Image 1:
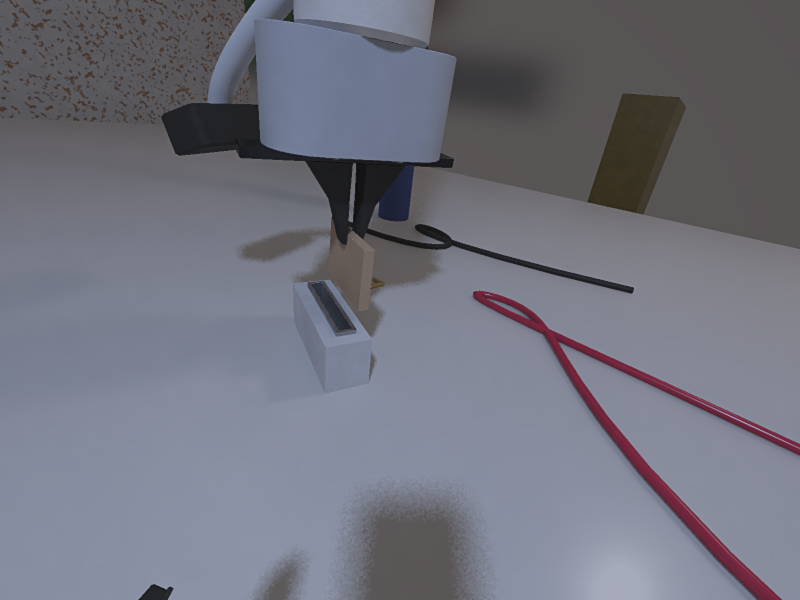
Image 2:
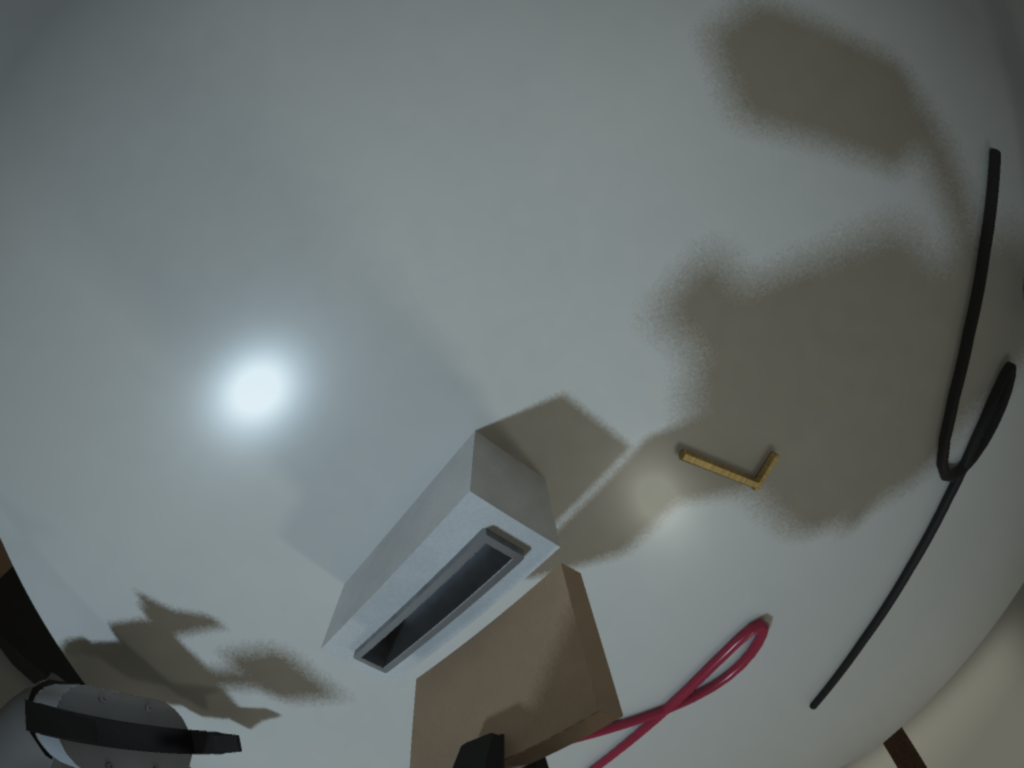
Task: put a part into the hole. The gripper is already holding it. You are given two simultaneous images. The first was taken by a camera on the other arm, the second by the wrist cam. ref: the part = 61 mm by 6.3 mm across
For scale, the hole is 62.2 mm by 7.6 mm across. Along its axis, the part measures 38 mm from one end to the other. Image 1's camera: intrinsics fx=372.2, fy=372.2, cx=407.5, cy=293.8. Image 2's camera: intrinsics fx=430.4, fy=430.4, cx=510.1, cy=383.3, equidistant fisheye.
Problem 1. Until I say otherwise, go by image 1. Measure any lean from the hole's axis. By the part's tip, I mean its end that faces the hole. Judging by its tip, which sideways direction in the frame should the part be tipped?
Right

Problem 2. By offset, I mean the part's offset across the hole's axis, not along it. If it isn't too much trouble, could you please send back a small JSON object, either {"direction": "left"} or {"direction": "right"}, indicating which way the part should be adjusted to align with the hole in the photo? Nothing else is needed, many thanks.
{"direction": "left"}

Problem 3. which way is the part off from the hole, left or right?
right

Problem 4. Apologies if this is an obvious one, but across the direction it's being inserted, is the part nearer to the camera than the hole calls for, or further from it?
further
